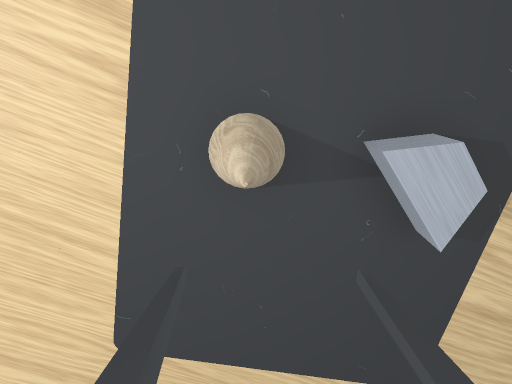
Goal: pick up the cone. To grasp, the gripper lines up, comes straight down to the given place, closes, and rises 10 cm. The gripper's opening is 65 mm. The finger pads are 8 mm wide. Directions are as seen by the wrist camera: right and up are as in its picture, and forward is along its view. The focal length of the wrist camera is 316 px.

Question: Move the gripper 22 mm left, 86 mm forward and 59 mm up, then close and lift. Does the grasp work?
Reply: No

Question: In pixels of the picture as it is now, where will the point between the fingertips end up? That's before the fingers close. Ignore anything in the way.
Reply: (231, 150)

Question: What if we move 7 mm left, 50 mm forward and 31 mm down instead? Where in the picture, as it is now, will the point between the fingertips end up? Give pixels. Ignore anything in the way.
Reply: (254, 309)

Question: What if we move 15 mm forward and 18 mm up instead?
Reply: (270, 223)

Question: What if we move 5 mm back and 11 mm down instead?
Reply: (272, 308)

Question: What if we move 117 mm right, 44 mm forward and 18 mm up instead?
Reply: (494, 217)
